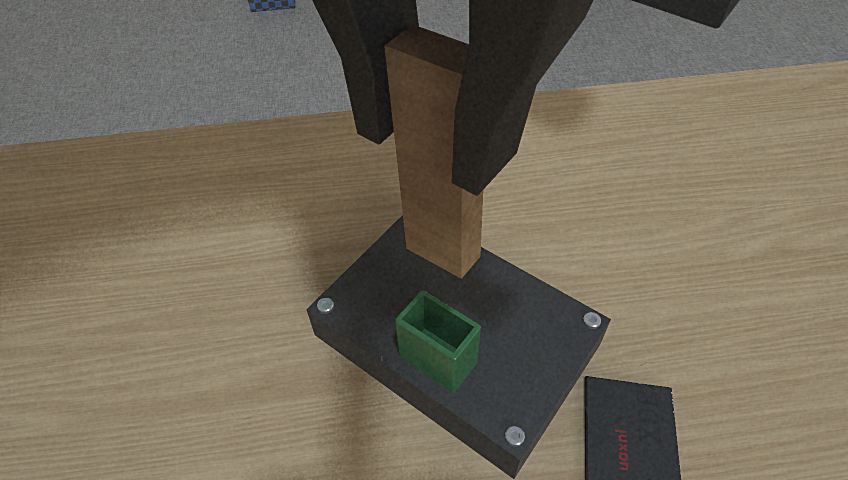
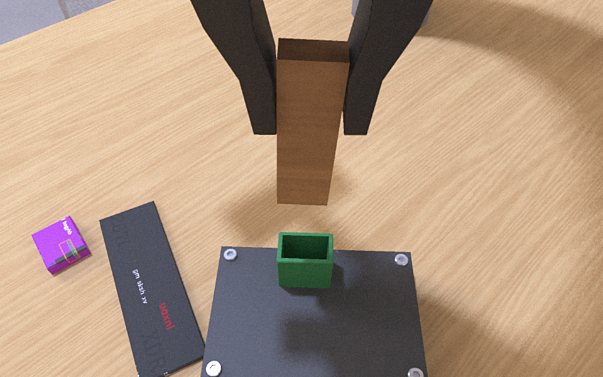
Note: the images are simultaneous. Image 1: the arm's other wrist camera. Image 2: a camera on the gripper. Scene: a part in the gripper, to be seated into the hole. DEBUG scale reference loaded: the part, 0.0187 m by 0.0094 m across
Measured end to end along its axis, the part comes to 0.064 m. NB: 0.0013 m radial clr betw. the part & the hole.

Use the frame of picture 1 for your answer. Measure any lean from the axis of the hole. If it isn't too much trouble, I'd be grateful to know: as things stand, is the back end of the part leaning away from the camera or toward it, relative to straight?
Away
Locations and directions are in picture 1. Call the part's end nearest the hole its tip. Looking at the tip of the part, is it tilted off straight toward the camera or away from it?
Toward
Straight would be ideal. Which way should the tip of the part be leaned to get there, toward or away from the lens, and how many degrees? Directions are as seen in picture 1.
Away from the lens, 2°
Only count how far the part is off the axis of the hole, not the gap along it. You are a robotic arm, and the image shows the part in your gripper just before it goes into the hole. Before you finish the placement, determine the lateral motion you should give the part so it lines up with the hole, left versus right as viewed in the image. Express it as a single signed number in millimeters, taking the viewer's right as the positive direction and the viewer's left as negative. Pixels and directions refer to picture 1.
-1.7 mm
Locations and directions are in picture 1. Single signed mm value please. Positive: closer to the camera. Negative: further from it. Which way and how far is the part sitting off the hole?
0.8
